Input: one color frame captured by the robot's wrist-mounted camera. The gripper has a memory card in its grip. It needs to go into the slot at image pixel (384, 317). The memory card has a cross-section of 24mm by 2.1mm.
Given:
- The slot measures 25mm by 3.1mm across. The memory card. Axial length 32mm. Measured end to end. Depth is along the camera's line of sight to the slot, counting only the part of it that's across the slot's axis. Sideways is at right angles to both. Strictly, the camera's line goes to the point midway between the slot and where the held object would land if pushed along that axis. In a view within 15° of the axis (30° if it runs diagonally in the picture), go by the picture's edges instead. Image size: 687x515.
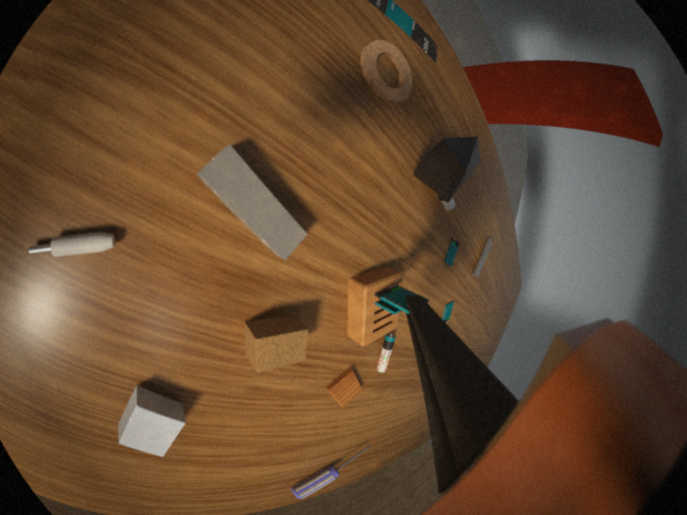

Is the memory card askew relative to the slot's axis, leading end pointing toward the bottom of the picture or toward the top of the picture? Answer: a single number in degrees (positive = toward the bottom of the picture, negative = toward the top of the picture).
-2
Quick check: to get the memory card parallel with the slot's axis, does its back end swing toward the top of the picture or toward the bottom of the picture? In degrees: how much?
up, 2°
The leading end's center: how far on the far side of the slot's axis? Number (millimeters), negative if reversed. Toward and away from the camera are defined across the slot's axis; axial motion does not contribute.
-16.5
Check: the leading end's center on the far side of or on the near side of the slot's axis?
near side
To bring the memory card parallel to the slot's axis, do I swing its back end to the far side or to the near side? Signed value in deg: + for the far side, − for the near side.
-1
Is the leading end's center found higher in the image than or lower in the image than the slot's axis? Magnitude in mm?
higher, 19.6 mm
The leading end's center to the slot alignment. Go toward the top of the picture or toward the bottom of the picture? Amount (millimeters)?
down, 19.6 mm
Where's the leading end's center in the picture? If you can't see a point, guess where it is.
(385, 289)
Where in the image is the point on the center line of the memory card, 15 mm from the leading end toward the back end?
(400, 297)
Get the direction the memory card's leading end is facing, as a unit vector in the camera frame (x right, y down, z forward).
[-0.62, -0.28, 0.74]
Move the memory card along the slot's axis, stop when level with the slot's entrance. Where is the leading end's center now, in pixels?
(385, 289)
